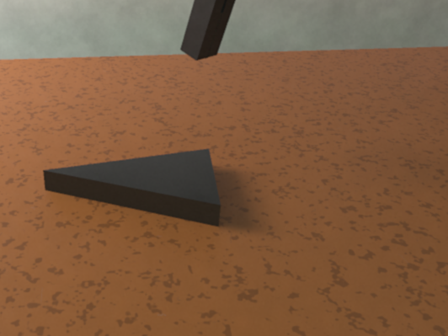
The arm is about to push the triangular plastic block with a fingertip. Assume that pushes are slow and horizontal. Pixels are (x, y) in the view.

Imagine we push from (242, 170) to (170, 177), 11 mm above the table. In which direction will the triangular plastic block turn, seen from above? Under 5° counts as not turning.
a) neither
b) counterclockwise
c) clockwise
a
